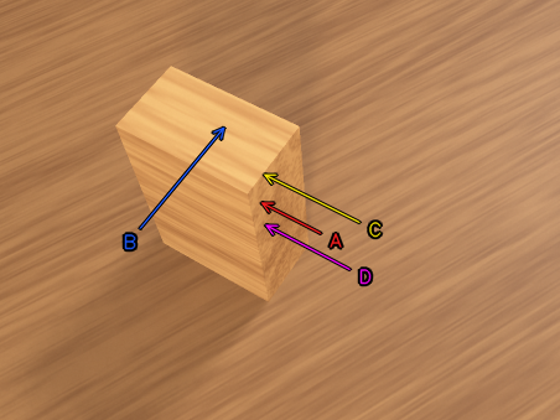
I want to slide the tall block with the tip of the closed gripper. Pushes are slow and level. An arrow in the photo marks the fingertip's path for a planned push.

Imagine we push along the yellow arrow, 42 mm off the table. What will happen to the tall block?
It slides, and turns counterclockwise by about 20° (seen from above).

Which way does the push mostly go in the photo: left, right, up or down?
left
